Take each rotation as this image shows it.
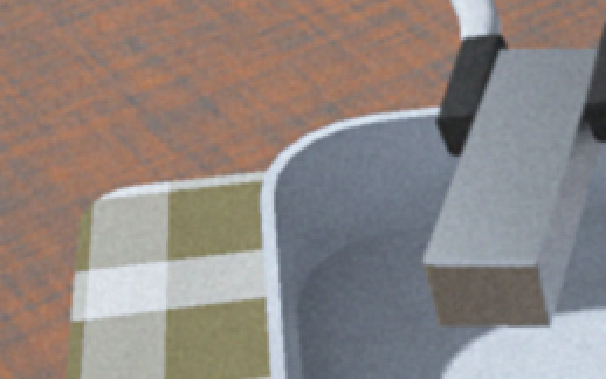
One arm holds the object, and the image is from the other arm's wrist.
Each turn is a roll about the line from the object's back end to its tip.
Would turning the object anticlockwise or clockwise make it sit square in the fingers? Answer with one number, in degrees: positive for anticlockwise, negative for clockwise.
7

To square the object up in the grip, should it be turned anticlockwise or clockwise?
Anticlockwise

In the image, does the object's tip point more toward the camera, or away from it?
Toward
